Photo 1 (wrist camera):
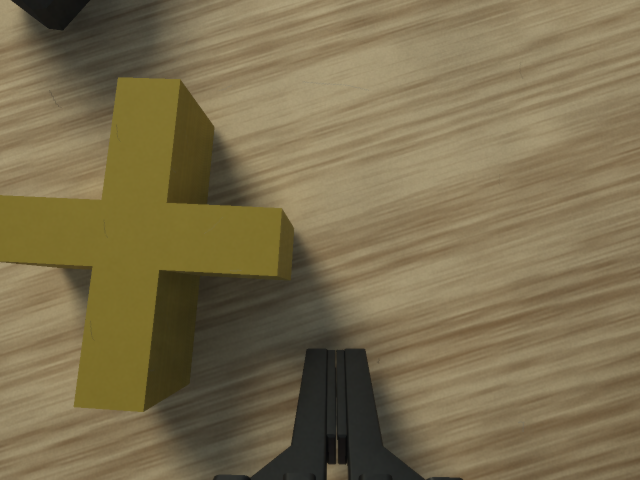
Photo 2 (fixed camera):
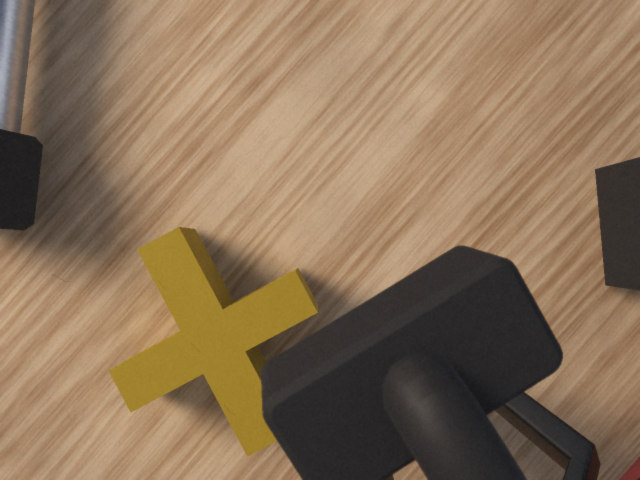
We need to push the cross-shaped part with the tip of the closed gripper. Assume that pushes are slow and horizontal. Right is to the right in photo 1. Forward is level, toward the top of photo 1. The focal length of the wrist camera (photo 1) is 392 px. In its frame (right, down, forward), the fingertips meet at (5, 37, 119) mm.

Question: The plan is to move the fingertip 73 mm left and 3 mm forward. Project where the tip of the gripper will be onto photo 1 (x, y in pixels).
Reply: (100, 352)

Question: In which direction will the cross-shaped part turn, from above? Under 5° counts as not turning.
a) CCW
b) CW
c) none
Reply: b
